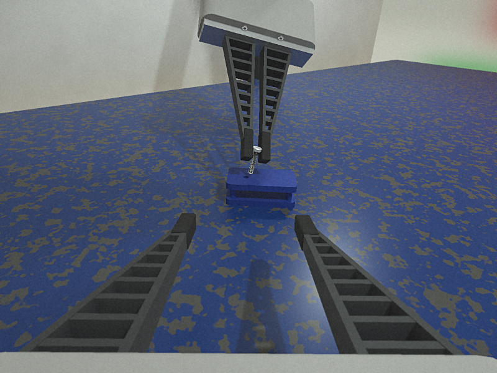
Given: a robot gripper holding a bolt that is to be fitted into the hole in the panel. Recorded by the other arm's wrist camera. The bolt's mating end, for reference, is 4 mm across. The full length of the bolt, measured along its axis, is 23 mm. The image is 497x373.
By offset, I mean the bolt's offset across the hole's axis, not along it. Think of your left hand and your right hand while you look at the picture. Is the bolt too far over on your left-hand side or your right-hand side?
It's too far over on the right-hand side.

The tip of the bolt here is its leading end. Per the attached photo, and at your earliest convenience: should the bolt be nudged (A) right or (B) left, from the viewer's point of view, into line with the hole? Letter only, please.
B

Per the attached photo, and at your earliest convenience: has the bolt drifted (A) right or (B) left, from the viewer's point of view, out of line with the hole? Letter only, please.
A

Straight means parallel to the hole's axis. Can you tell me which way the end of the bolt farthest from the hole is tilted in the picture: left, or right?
Right

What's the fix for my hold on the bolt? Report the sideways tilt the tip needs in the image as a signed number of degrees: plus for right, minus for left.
11.6°

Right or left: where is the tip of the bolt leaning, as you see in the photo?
left
